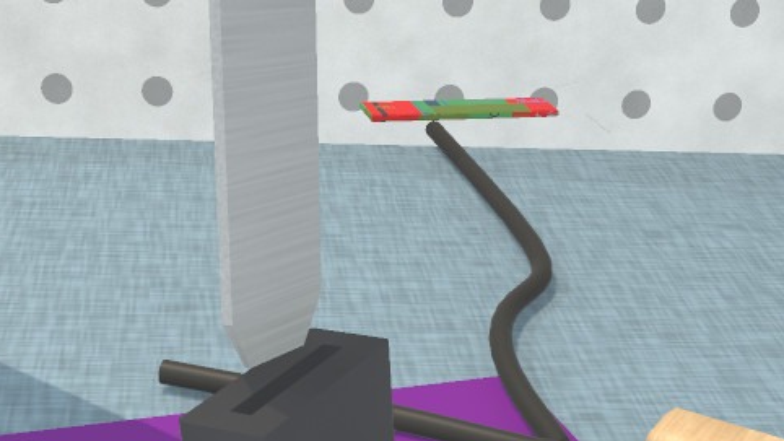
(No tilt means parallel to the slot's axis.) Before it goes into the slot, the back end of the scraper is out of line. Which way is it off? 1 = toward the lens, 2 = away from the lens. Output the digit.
2

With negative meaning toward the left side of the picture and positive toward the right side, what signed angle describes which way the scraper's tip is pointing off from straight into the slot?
-3.6°

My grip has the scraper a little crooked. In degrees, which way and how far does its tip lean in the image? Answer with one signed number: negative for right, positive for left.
3.6°

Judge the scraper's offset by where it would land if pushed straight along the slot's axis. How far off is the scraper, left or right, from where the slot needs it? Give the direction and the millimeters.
1.8 mm left

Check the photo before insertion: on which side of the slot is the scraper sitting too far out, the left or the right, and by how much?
The left, 1.8 mm

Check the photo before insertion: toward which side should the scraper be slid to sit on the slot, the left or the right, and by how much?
The right, 1.8 mm

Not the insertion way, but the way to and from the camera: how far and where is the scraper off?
3.3 mm too far from the camera

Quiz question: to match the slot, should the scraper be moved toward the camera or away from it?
Toward it
